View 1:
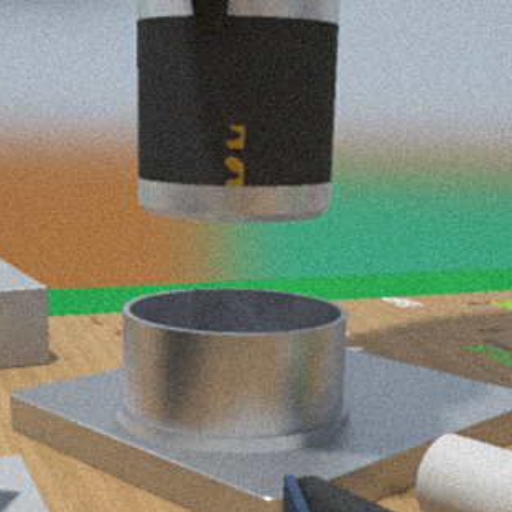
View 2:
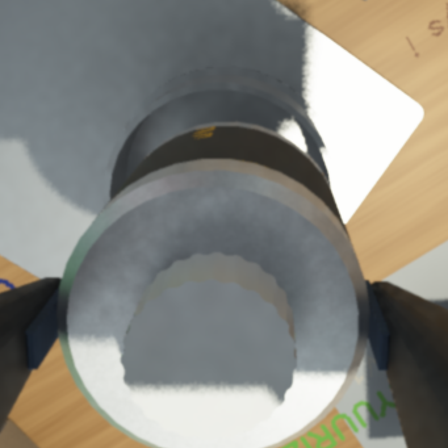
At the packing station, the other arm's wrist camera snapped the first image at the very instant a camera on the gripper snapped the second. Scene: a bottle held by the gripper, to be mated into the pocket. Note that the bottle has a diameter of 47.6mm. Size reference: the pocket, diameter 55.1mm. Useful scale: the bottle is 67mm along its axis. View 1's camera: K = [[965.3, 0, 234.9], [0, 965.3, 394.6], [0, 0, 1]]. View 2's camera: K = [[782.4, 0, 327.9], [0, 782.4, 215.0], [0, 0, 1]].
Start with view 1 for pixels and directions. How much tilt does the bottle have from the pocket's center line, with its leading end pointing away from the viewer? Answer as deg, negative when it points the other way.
0

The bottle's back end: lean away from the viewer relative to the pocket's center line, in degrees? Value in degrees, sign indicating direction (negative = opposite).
0

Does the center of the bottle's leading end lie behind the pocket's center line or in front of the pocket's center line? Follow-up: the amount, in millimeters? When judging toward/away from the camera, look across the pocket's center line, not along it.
3 mm in front

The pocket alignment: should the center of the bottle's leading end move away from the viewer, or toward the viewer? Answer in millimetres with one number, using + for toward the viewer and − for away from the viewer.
-3

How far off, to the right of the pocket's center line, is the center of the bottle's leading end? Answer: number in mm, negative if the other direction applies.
-1
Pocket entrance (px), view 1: (235, 308)
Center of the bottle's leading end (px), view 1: (234, 212)
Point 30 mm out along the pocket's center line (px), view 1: (237, 191)
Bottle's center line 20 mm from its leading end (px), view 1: (235, 129)
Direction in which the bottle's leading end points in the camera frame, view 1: [-0.02, 0.96, 0.29]
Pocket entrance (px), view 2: (222, 200)
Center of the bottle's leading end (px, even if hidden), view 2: (230, 228)
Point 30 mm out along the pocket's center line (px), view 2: (215, 233)
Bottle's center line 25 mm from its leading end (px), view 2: (224, 264)
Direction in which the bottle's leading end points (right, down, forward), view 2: [-0.08, -0.25, 0.96]
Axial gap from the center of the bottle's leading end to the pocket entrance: 25 mm
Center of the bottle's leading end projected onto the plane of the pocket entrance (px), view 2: (234, 201)
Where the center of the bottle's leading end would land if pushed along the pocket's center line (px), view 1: (231, 311)

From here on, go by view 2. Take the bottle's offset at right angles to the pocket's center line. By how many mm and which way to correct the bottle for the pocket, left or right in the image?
3 mm left

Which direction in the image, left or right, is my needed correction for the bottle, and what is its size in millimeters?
Left, 3 mm
